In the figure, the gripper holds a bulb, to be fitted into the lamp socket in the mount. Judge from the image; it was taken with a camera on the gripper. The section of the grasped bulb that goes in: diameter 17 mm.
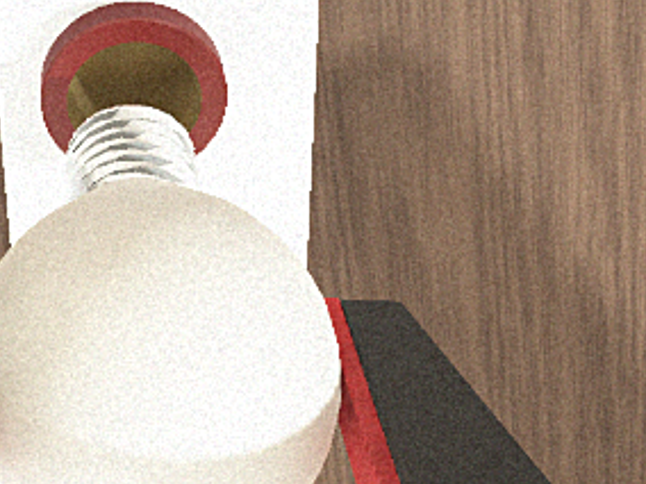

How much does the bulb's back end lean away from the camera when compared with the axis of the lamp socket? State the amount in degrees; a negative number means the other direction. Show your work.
Leading end at (129, 156)
50 mm back along its center line: (159, 454)
If it were straight, that would be at (159, 448)
The difference has a component of 6.3 px further from the camera
At about 7.87 px/mm, that's 6.3 / 7.87 = 0.8 mm
Its back end leans asin(0.8 / 50) = 1° that way, so its leading end points nearer to the camera
=> 1

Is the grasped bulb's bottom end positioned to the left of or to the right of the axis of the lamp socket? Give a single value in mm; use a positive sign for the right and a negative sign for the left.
-1.5

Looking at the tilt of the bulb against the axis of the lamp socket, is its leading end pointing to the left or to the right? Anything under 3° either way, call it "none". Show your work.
Leading end at (129, 156)
50 mm back along its center line: (159, 454)
If it were straight, that would be at (159, 448)
The difference has a component of 1.2 px to the left
At about 10.75 px/mm, that's 1.2 / 10.75 = 0.1 mm
Its back end leans asin(0.1 / 50) = 0° that way
=> none

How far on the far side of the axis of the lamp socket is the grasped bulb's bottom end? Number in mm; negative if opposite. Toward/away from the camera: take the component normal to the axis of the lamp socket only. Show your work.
Leading end at (129, 156), lamp socket at (134, 102)
Gap along the axis ≈ 6.8 mm
Pushed straight in, it lands at (126, 129)
Its miss has a component of 26.0 px further from the camera
Scale that way ≈ 6.39 px/mm
Offset = 26.0 / 6.39 = 4.1 mm
=> 4.1
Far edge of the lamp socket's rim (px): (140, 158)
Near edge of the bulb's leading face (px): (123, 106)
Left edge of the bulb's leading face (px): (70, 162)
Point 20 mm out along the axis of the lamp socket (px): (144, 186)
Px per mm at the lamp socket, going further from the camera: 6.5
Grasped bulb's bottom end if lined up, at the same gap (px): (137, 128)
